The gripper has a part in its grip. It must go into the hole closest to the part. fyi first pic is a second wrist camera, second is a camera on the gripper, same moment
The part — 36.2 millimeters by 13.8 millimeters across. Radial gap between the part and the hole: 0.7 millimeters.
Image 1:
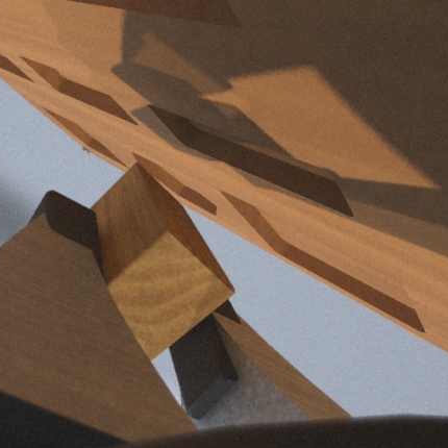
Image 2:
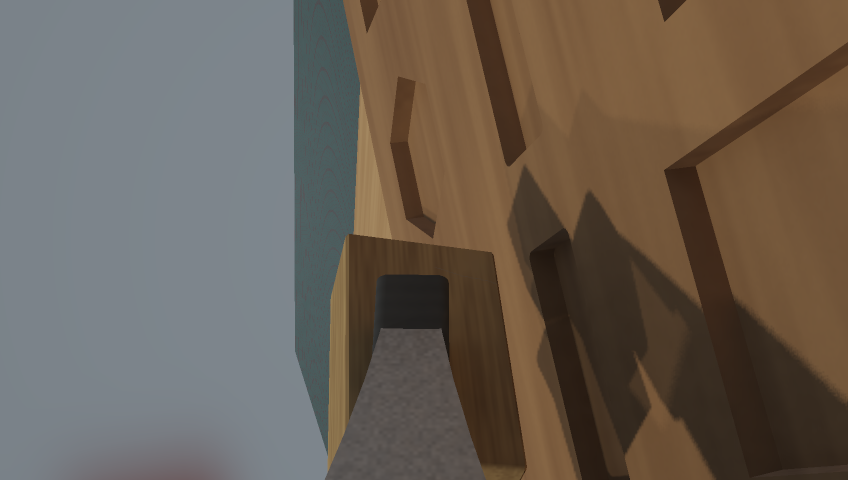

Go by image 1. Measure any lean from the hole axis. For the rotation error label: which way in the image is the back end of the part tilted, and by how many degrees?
Left, 12°
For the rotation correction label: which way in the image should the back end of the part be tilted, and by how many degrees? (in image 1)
Right, 12°
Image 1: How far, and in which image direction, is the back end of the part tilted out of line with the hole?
12° to the left
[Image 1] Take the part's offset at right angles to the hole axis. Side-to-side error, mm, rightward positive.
-2.4 mm
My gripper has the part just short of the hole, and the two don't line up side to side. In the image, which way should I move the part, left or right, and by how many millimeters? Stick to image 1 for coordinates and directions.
Right, 2.4 mm
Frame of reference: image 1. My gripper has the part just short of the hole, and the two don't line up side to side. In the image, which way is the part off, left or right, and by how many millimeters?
Left, 2.4 mm
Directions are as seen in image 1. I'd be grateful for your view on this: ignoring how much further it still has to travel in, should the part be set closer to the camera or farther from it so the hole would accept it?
farther
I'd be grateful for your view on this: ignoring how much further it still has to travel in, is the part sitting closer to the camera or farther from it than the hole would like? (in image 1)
closer
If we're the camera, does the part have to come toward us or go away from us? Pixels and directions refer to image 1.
away from us
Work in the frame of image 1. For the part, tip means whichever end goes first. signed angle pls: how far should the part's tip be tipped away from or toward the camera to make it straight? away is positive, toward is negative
+11°
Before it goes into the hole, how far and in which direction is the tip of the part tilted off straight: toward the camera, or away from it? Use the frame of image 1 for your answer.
11° toward the camera
